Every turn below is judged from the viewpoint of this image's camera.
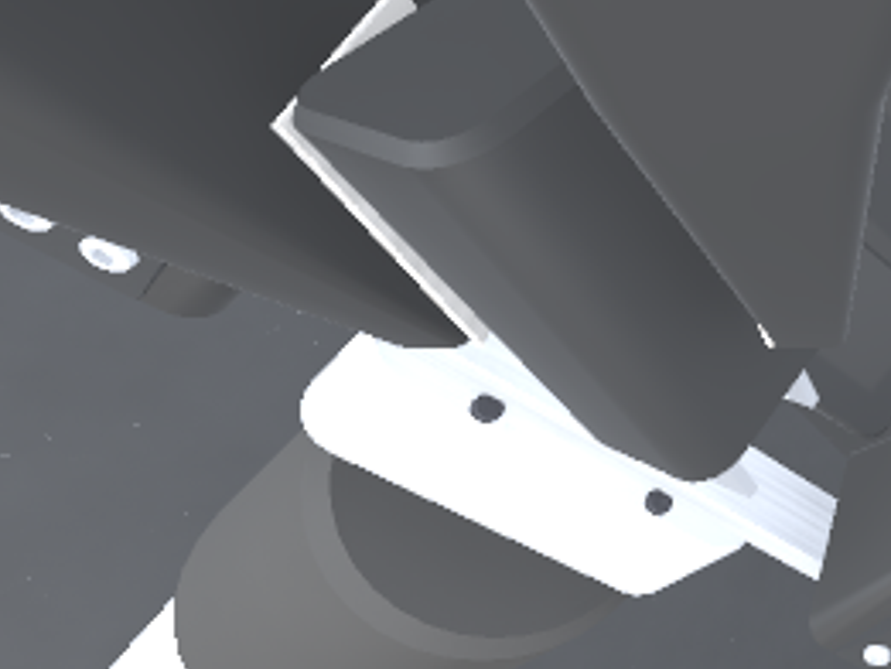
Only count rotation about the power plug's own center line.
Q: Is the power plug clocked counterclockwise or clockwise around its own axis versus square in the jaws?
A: clockwise
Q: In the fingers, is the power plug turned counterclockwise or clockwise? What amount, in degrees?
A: 25 deg clockwise
